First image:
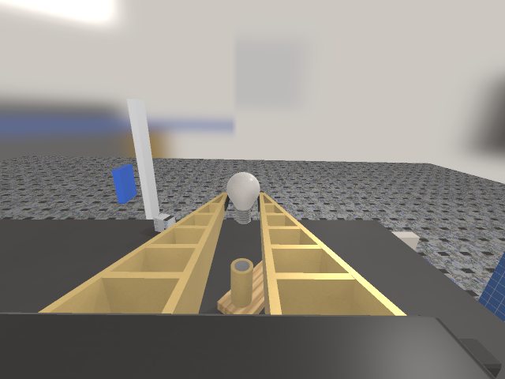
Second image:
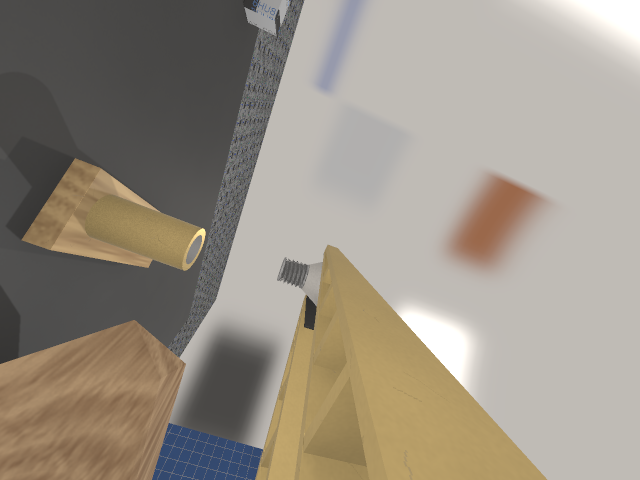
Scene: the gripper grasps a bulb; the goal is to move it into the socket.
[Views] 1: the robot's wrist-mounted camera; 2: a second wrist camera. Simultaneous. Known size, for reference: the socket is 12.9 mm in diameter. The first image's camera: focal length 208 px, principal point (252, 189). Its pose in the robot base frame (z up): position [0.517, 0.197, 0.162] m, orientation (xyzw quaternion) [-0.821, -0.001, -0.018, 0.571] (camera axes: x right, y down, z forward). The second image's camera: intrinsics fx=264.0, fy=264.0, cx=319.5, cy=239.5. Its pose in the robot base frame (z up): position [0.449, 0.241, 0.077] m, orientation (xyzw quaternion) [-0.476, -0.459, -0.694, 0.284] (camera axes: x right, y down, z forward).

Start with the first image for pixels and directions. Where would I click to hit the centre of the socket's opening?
(242, 265)
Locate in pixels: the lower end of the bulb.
(243, 220)
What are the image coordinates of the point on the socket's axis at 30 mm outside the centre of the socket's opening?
(242, 233)
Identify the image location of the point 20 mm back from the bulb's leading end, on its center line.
(243, 197)
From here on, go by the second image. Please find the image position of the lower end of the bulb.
(280, 268)
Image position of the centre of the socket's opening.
(194, 249)
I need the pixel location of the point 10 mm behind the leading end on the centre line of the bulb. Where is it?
(301, 275)
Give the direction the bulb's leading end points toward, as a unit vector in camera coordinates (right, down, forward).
[-0.93, -0.33, -0.15]
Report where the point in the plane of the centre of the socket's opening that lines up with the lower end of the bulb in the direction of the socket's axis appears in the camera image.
(205, 240)
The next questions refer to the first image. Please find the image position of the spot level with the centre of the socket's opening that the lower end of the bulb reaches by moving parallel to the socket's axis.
(243, 257)
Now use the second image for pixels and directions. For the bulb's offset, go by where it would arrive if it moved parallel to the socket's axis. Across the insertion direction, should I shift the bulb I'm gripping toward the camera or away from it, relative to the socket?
I should shift it toward the camera.
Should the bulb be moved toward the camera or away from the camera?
toward the camera
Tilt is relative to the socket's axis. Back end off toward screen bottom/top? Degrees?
Toward screen top, 2°
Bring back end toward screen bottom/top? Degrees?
Toward screen bottom, 2°
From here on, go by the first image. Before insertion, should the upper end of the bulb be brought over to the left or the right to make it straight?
right
